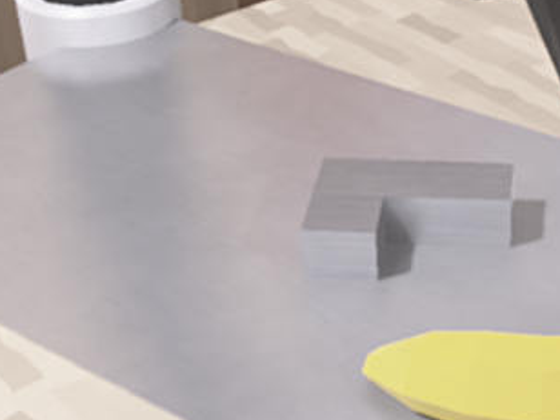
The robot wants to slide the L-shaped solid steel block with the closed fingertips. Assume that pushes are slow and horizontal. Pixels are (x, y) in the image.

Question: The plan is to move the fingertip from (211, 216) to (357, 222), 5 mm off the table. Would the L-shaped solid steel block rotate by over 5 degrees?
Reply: No

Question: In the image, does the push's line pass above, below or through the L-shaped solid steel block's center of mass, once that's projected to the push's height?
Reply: Through it

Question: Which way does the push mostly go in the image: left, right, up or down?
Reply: right
